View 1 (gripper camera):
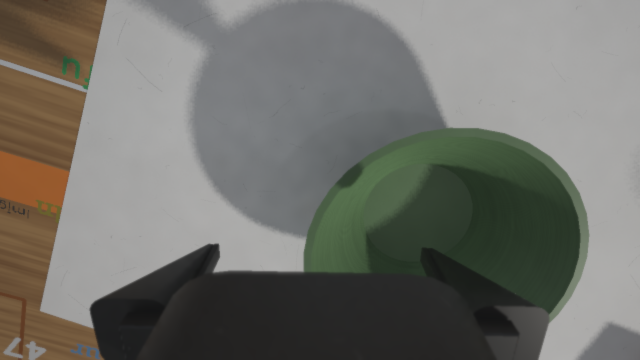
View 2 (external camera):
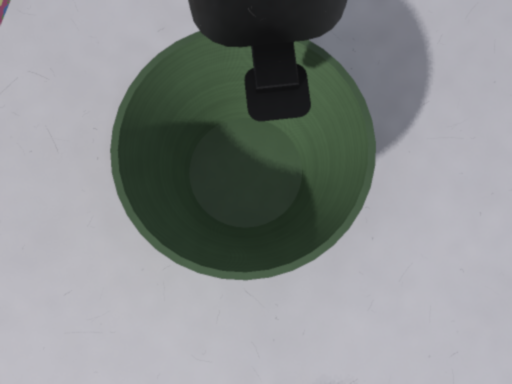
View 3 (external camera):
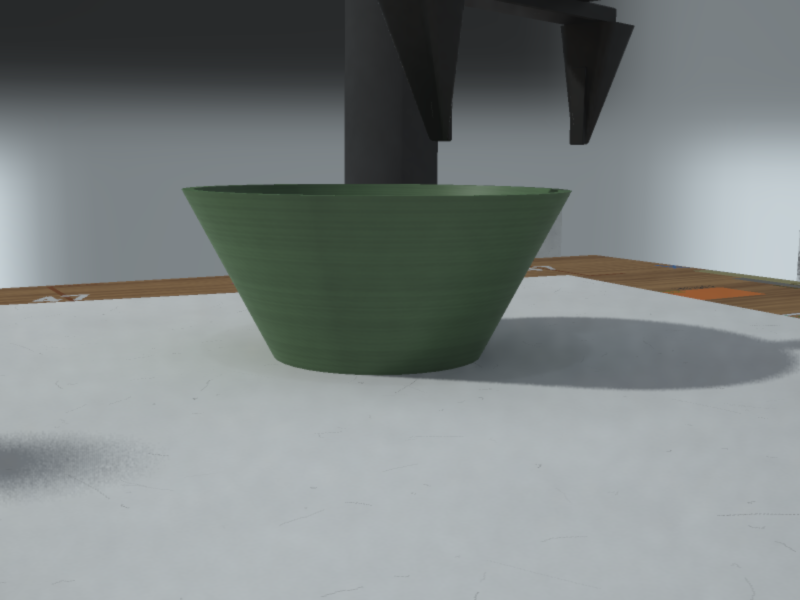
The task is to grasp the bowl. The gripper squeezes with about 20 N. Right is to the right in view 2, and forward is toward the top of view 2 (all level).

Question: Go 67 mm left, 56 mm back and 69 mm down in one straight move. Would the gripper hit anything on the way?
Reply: Yes
